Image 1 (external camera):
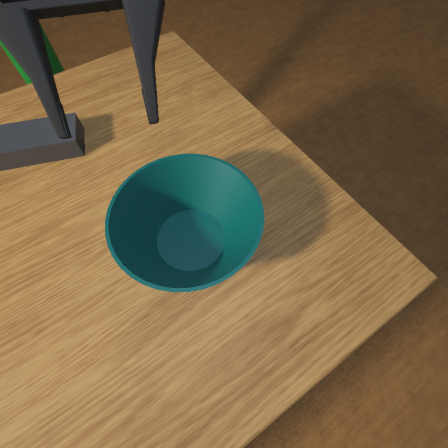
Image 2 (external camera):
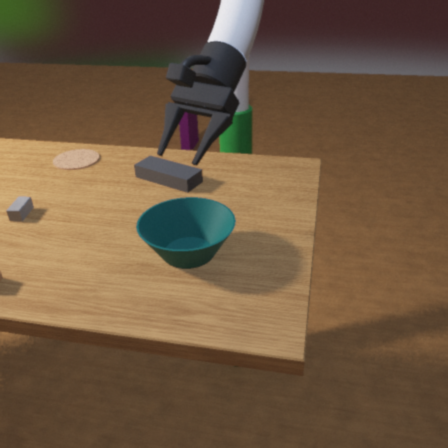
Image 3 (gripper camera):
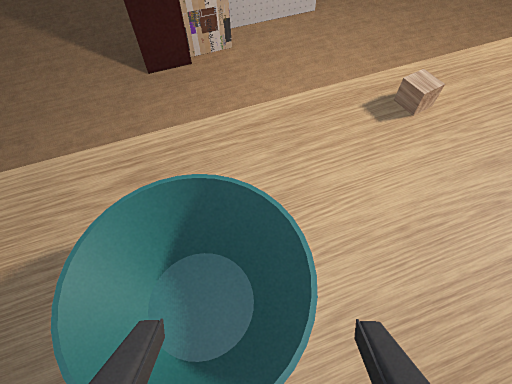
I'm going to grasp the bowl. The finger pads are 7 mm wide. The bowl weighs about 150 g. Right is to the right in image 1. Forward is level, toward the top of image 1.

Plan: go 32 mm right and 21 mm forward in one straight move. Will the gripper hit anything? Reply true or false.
false
